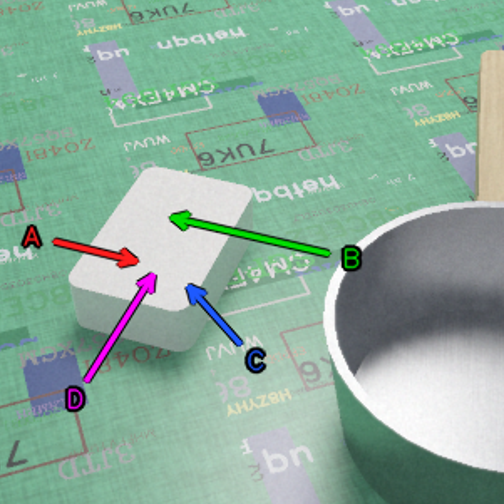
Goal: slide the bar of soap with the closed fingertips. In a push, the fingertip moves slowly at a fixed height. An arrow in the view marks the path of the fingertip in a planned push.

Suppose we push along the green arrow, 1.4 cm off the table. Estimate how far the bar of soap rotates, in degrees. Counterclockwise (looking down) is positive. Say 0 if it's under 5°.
37
